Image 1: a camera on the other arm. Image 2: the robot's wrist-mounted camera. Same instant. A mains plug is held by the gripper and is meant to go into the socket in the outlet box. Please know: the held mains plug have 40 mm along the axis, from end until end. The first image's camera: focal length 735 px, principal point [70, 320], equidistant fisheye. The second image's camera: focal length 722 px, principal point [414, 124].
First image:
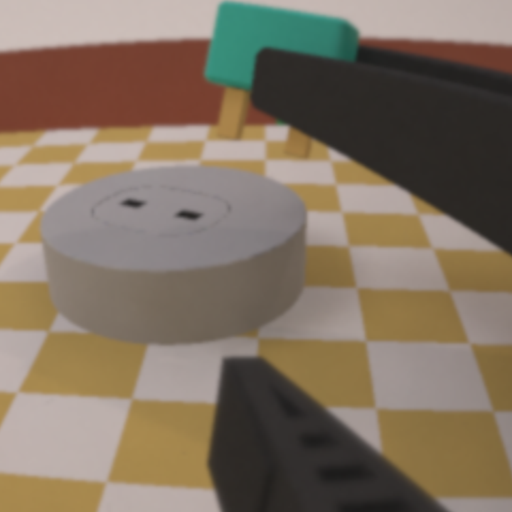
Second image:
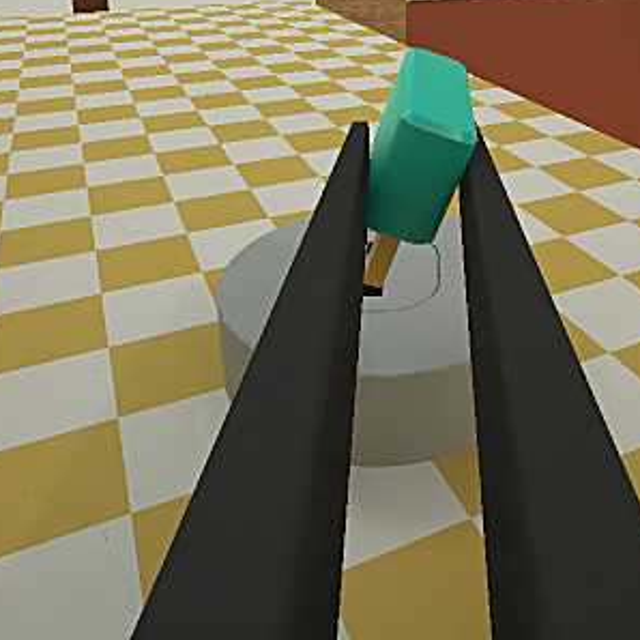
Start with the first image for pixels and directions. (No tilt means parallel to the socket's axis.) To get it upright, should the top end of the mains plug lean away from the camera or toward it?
toward
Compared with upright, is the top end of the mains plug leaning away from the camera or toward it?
away
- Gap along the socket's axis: 25 mm
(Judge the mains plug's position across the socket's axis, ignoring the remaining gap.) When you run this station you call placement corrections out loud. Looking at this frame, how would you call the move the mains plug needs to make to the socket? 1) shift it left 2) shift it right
1
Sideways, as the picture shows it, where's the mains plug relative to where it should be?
Too far right
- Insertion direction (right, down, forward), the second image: [0.00, 0.95, 0.31]
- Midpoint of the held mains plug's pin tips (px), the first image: [261, 147]
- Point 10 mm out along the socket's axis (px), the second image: [374, 234]
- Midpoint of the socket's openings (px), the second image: [374, 266]
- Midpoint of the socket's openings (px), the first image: [160, 208]
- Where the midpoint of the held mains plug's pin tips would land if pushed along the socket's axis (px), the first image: [262, 226]
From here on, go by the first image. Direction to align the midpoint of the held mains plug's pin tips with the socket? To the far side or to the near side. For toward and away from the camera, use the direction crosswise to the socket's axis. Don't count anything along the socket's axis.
Far side
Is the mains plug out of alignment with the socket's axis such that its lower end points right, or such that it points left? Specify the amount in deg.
Left, 15°
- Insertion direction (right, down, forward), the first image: [0.12, 0.86, 0.50]
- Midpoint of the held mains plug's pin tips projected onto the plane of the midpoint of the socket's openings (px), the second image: [377, 345]
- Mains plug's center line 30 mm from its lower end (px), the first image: [282, 45]
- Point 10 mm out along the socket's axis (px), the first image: [158, 179]
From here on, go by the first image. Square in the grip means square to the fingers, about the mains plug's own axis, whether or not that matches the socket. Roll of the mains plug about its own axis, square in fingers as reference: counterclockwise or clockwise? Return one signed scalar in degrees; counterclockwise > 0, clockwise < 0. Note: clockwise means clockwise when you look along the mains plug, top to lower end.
-1
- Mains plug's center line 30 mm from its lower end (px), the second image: [423, 128]
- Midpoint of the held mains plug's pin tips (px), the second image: [375, 247]
